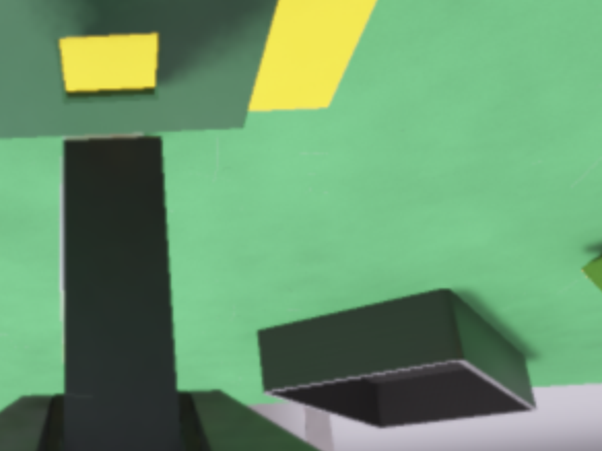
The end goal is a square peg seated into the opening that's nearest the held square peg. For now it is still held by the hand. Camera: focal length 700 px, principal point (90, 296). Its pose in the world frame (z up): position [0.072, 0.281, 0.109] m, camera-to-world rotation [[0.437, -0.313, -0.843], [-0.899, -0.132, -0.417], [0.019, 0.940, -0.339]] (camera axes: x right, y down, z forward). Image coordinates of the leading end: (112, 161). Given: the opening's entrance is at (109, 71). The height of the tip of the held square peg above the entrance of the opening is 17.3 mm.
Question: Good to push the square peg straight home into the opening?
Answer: Yes. It's lined up and straight, so guide it straight in.

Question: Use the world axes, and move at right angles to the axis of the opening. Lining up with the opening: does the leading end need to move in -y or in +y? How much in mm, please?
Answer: 0.1 mm -y

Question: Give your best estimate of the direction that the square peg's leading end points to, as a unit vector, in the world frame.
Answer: [0.00, 0.00, -1.00]

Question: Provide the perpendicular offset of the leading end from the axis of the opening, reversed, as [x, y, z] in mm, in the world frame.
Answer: [-0.3, -0.1, 0.0]

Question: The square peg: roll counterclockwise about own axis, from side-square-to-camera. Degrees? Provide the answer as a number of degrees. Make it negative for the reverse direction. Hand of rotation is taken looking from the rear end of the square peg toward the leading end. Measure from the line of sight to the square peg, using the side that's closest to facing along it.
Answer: 0.0

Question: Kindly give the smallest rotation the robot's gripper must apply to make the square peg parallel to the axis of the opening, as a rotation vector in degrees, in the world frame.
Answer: [0, 0, 0]
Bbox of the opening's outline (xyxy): [59, 37, 158, 101]
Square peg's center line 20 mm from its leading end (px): (117, 280)
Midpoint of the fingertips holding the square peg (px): (121, 412)
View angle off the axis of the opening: 52.4°
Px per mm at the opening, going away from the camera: 3.9
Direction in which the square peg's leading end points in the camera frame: [-0.02, -0.94, 0.34]
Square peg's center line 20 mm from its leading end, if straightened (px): (117, 280)
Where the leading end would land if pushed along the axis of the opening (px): (109, 69)
